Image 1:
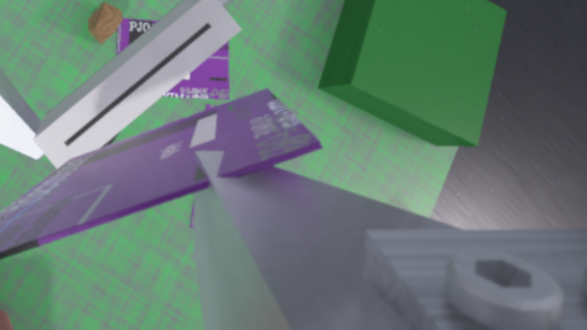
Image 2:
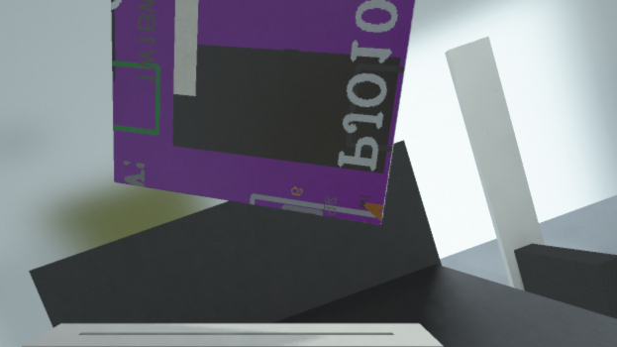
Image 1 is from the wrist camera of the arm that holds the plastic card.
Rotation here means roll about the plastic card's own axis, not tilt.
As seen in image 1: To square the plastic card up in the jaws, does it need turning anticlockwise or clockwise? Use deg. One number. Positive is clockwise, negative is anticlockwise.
20

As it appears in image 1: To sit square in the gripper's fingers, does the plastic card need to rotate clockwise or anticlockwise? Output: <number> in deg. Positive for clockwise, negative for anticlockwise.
20

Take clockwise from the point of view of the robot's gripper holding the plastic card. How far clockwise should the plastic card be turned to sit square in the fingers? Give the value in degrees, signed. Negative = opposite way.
20

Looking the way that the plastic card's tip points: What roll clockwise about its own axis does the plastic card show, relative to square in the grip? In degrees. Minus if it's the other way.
-20
